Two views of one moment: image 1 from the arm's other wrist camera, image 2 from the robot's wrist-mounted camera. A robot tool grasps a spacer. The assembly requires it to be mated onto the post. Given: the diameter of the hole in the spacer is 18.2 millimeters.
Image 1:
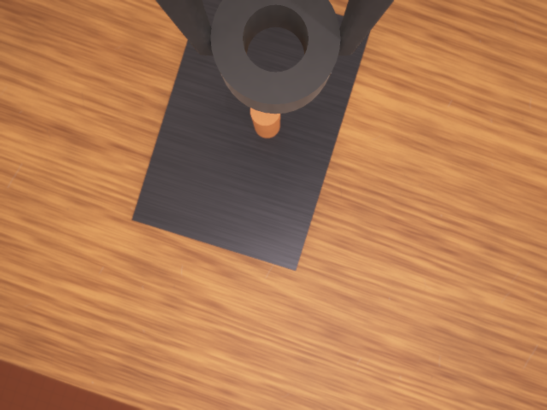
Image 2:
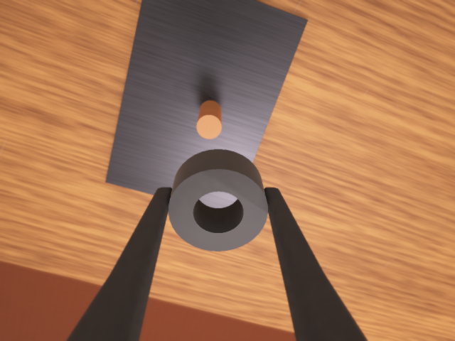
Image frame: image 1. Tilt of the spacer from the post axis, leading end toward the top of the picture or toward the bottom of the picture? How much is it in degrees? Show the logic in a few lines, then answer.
Leading end at (275, 56)
10 mm back along its center line: (275, 46)
If it were straight, that would be at (275, 44)
The difference has a component of 2.0 px toward the bottom of the picture
At about 3.43 px/mm, that's 2.0 / 3.43 = 0.6 mm
Its tail end leans asin(0.6 / 10) = 3° that way, so its leading end points toward the top of the picture
Final answer: up, 3 degrees

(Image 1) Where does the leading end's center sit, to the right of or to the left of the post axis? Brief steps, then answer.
Leading end at (275, 56), post at (265, 110)
Gap along the axis ≈ 78.5 mm
Pushed straight on, it lands at (276, 113)
Its miss has a component of 11.2 px right
Scale that way ≈ 1.98 px/mm
Offset = 11.2 / 1.98 = 5.7 mm
Final answer: right
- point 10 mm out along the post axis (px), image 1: (264, 105)
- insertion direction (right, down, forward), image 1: [0.00, 0.00, 1.00]
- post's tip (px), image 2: (209, 127)
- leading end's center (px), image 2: (218, 189)
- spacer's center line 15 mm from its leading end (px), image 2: (218, 210)
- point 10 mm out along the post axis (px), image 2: (208, 132)
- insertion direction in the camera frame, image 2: [-0.03, -0.42, 0.91]
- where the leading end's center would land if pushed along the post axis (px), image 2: (218, 129)

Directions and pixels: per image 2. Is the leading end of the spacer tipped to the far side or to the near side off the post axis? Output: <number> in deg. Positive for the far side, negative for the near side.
-3

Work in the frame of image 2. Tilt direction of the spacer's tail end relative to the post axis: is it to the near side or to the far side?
far side
